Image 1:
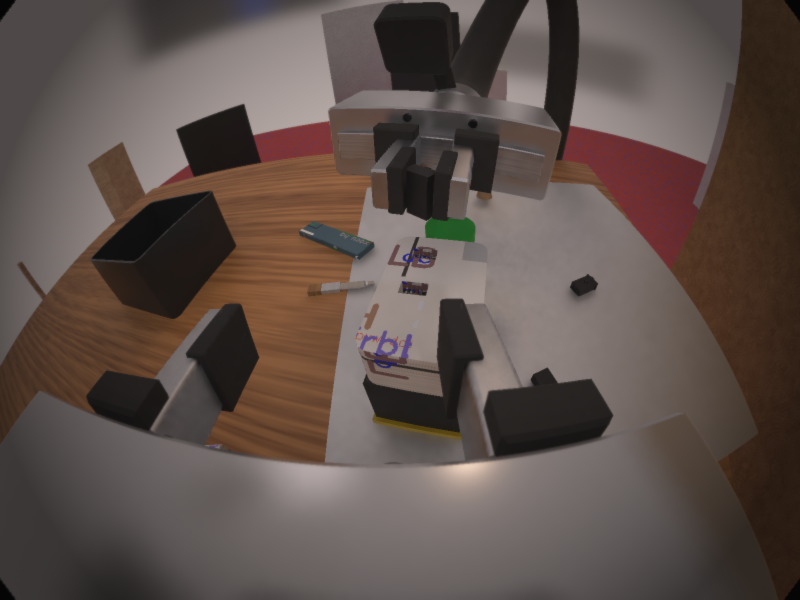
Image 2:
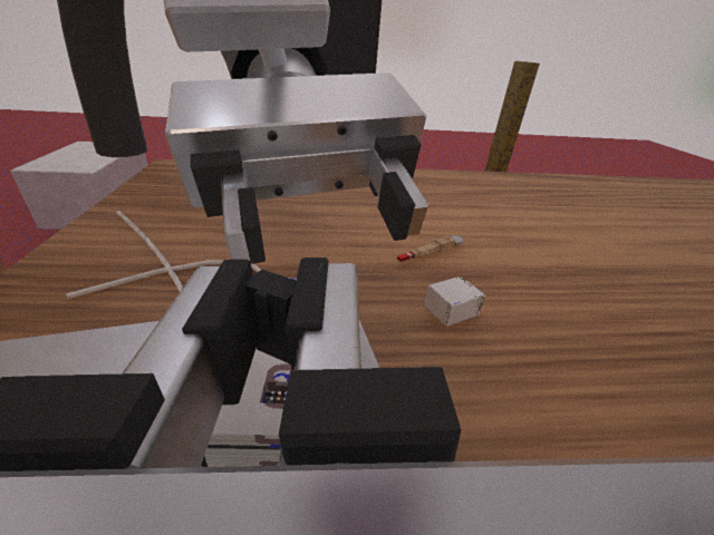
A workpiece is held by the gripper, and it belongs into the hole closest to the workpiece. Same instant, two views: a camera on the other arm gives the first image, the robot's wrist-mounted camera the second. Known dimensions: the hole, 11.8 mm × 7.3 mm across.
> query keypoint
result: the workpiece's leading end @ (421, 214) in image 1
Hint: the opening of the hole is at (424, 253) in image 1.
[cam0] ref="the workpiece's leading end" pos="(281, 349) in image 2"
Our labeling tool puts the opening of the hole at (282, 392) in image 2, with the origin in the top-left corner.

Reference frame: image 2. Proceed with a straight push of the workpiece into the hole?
Not yet. Swing the workpiece's upper end 3 deg right and 2 deg to the near side, pivoting on its tip. Roll it 28 deg counterclockwise, as seen from its upper end. Shift the workpiece 0.7 mm left and 2.1 mm to the far side. Then push it straight in.
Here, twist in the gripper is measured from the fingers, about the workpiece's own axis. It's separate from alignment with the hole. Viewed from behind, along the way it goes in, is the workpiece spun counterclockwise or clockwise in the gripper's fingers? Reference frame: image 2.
clockwise
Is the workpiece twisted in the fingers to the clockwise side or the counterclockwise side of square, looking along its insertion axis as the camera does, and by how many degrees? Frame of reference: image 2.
the clockwise side, 28 degrees
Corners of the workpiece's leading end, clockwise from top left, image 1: (406, 212), (416, 207), (435, 215), (426, 221)
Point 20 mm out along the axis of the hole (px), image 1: (422, 216)
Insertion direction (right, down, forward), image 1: [0.09, 0.69, 0.72]
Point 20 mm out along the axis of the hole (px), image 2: (278, 344)
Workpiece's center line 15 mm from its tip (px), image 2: (275, 303)
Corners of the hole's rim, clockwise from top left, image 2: (264, 381), (303, 382), (300, 404), (259, 403)
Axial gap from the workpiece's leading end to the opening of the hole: 20.2 mm
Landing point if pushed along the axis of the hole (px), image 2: (285, 398)
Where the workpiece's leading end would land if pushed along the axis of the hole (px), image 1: (423, 250)
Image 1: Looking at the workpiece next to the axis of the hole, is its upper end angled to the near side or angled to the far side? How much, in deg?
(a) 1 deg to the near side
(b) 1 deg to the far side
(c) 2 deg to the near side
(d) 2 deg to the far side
c
